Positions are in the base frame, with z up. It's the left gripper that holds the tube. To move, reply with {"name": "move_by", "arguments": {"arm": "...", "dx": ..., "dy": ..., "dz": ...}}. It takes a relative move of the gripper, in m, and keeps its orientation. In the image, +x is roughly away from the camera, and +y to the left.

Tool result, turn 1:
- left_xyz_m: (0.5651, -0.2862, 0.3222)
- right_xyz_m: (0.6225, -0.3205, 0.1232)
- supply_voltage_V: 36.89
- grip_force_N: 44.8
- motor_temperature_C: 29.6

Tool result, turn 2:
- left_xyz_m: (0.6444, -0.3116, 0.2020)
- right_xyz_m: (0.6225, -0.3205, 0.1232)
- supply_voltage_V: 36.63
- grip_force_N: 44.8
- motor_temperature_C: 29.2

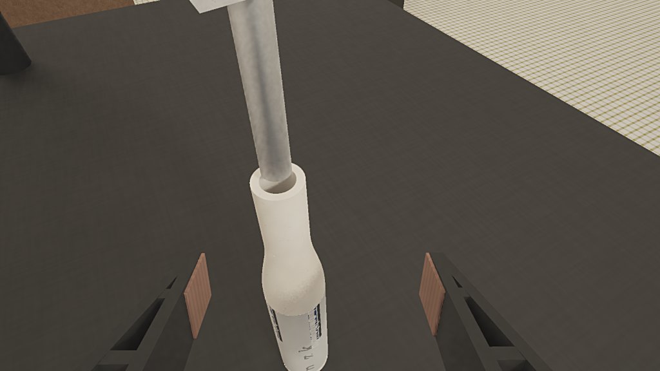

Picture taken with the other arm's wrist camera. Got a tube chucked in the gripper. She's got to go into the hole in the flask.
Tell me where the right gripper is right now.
(0.6225, -0.3205, 0.1232)

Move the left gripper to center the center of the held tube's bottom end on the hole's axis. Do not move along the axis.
{"name": "move_by", "arguments": {"arm": "left", "dx": 0.0004, "dy": 0.0000, "dz": 0.0000}}

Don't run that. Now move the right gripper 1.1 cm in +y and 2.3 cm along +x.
{"name": "move_by", "arguments": {"arm": "right", "dx": 0.0230, "dy": 0.0110, "dz": 0.0000}}

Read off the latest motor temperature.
29.2 C
